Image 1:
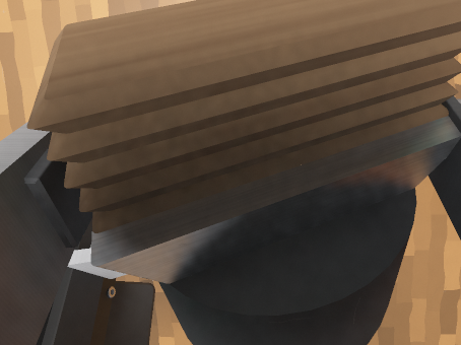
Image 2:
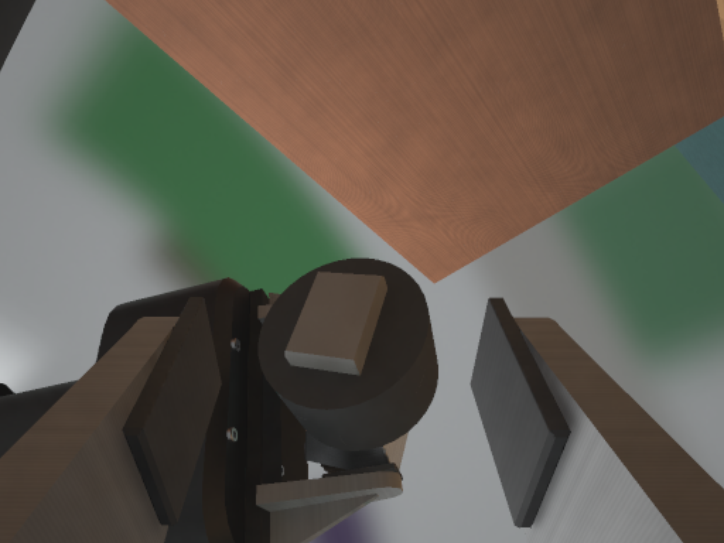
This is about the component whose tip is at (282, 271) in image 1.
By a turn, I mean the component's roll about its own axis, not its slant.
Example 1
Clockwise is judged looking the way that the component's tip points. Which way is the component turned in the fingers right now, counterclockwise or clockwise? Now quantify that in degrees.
Counterclockwise, 22°
